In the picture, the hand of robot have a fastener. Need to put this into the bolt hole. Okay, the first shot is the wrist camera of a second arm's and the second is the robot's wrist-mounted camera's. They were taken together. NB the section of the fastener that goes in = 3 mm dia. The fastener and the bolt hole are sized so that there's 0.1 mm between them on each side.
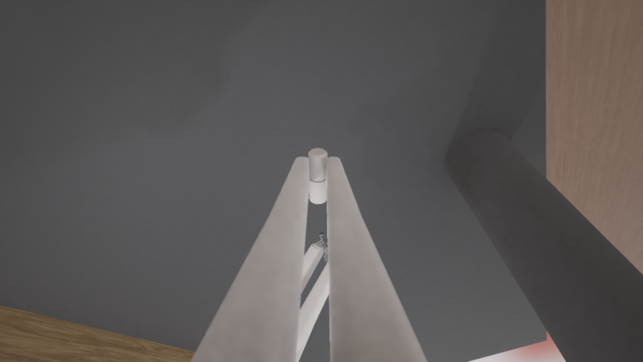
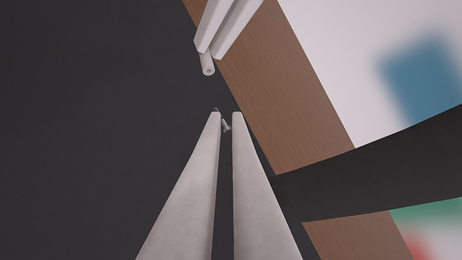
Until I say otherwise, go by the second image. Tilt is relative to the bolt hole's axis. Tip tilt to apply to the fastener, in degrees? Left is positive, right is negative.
-15.5°

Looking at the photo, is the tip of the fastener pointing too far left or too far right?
It's pointing too far left.

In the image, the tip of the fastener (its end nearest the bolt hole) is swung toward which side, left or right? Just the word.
left

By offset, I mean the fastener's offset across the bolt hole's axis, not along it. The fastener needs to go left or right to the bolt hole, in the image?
Right

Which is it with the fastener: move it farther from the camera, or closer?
Move it closer to the camera, 5.2 mm.

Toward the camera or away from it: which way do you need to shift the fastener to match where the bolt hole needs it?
Toward

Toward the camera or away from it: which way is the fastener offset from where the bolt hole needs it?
Away
